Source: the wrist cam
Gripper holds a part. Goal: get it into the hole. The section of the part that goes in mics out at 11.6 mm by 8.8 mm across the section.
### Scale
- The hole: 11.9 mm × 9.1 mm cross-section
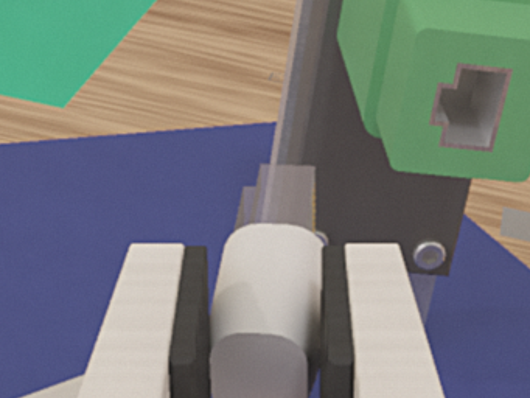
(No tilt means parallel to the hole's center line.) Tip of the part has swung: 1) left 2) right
2
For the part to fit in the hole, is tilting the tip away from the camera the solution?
Yes
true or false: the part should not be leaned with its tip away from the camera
false
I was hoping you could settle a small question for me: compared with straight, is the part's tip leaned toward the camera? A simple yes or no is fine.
Yes
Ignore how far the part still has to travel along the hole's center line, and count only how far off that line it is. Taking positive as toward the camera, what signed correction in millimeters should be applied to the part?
-13.9 mm
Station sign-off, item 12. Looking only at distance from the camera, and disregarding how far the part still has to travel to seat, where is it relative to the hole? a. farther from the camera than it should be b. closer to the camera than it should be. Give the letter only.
b
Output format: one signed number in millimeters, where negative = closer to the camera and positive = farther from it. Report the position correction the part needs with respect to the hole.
13.9
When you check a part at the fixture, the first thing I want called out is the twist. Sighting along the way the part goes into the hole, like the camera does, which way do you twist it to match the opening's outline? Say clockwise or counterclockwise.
clockwise
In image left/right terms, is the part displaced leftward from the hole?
Yes
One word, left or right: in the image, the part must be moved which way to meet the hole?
right
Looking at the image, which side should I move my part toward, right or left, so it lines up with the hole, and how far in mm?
Right, 27.9 mm
